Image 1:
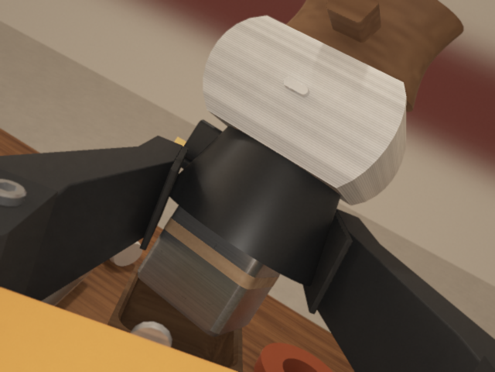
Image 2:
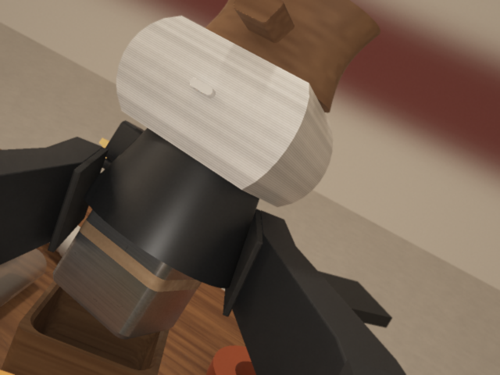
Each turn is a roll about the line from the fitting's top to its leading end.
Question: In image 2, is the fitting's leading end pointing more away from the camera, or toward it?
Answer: Away
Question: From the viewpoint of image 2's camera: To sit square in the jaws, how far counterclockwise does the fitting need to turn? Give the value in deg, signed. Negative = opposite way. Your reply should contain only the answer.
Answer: 27
